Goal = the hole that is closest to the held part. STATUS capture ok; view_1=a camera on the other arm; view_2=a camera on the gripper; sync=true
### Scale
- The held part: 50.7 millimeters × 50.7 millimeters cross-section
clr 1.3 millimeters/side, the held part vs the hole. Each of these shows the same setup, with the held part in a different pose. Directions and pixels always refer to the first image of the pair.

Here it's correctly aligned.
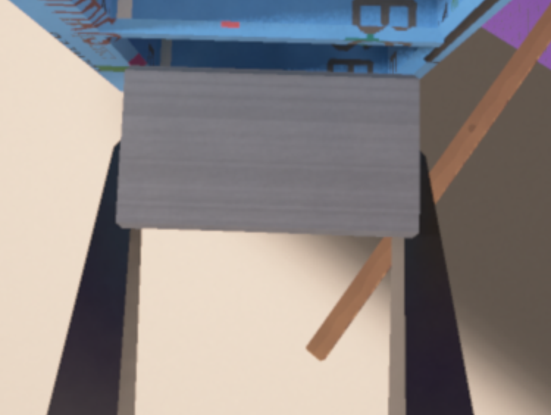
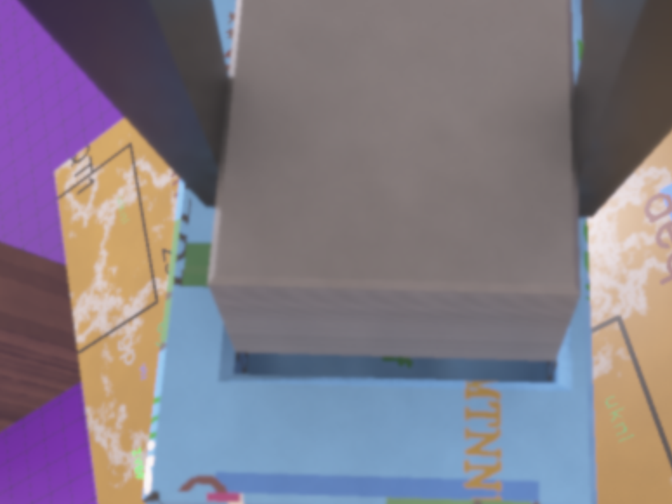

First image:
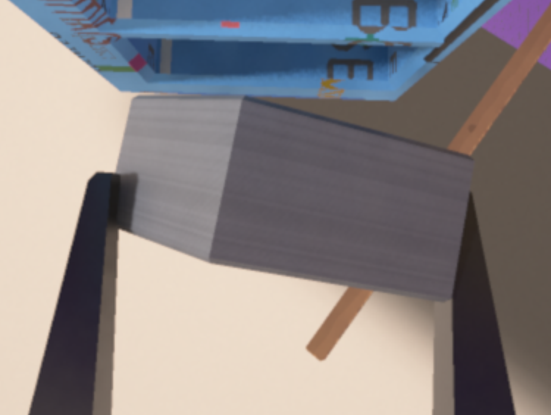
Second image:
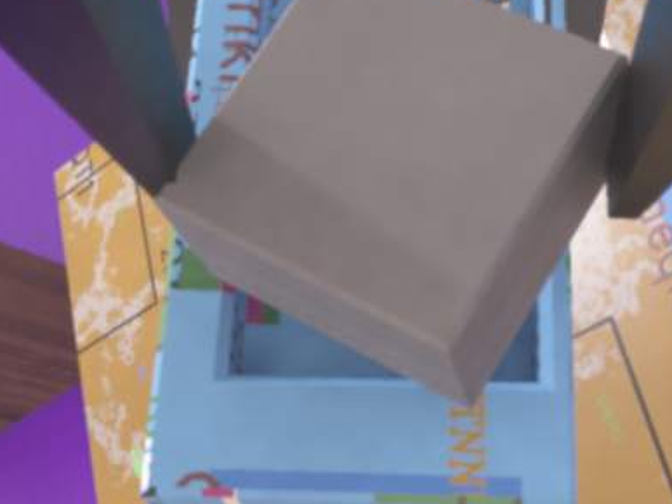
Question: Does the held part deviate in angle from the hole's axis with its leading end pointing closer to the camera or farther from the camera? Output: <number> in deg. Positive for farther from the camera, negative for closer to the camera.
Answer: 0
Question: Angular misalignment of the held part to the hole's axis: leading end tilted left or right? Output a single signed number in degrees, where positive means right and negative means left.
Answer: 10
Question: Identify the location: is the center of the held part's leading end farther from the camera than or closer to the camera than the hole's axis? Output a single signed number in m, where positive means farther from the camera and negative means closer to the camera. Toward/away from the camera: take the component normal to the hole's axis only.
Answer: 0.002
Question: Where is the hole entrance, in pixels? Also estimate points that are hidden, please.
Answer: [271, 67]
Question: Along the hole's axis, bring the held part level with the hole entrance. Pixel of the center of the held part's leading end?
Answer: [295, 70]
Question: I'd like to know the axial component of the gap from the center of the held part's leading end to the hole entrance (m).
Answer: 0.011

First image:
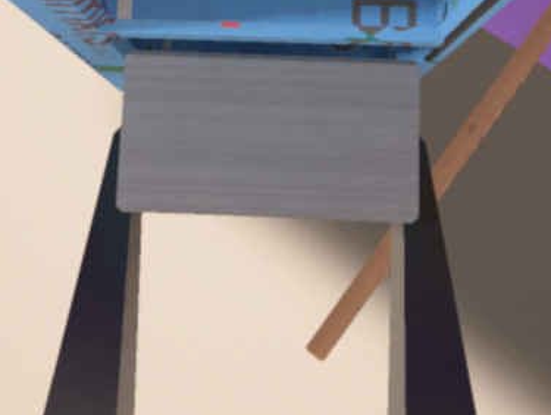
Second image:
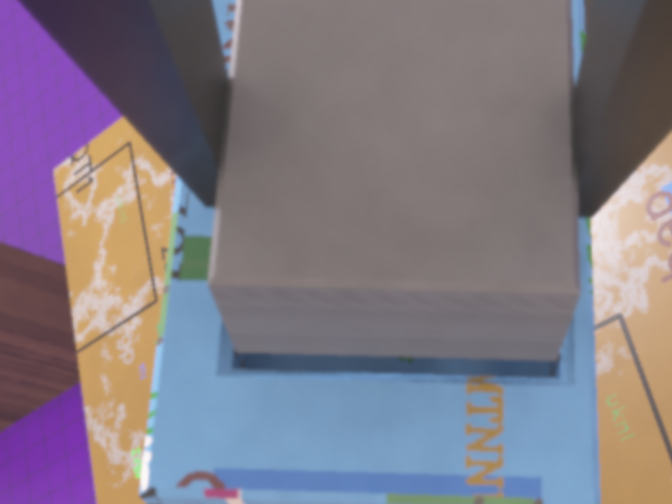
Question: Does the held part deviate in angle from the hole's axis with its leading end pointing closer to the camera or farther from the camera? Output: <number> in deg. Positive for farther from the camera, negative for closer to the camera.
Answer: 0
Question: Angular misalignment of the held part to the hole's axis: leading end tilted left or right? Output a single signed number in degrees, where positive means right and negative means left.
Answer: 0
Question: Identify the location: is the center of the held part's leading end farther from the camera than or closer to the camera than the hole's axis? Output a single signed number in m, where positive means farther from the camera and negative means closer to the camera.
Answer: 0.000
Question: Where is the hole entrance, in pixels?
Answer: [271, 67]
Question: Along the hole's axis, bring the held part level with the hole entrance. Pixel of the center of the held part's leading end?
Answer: [271, 67]
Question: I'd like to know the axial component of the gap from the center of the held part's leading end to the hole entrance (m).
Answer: 0.002

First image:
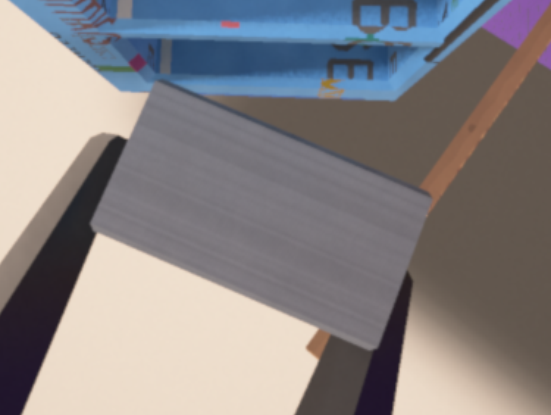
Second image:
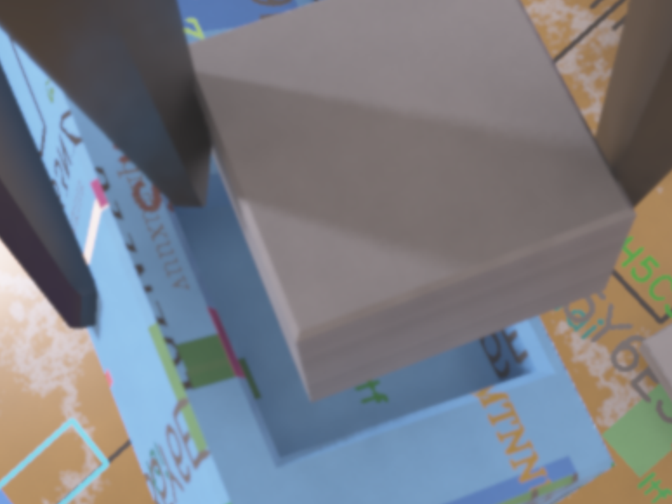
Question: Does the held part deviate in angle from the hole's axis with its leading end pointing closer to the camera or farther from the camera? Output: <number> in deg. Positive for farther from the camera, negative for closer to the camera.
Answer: 4
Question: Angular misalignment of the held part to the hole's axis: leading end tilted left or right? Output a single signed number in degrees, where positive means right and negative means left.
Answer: 21
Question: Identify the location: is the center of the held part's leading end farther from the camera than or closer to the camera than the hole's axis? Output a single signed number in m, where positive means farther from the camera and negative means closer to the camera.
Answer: -0.001
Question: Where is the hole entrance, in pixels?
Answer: [271, 67]
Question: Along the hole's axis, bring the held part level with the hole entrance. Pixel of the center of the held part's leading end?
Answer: [285, 67]
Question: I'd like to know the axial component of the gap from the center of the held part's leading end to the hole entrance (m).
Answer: 0.016

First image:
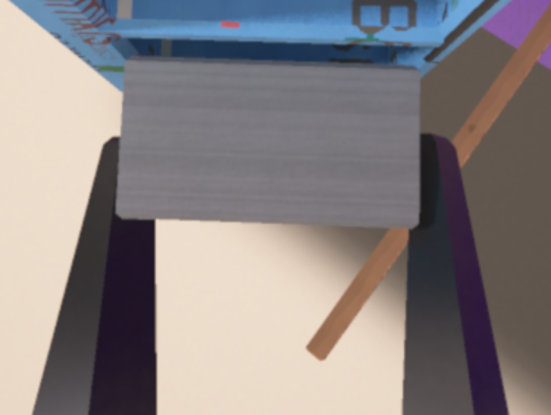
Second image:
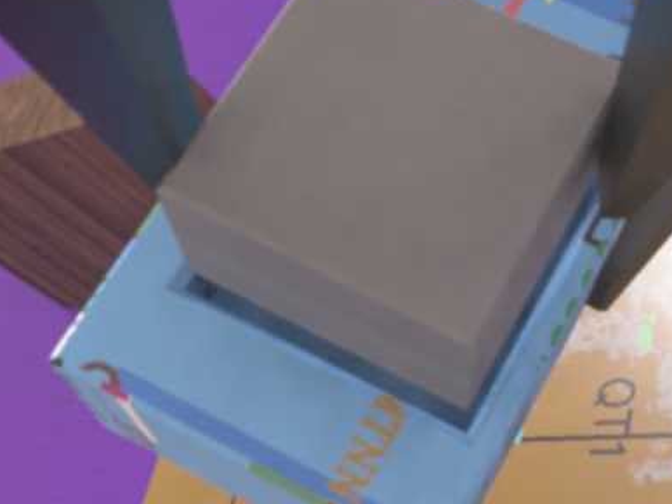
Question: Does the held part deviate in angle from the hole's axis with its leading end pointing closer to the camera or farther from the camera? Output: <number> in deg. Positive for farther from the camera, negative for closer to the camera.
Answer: 0
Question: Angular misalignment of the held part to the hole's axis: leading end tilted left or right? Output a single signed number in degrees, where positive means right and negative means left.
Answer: 0
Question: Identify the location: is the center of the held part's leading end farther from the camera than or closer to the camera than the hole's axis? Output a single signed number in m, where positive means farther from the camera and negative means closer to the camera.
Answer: 0.000
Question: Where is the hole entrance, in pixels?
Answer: [271, 67]
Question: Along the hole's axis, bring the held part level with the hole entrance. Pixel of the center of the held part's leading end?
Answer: [271, 67]
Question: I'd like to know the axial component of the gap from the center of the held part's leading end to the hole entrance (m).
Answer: 0.003
